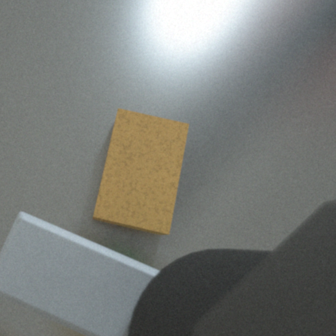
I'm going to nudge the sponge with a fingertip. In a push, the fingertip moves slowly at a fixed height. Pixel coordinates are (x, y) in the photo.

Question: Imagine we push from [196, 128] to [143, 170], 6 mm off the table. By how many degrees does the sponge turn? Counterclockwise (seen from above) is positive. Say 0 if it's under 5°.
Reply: 20
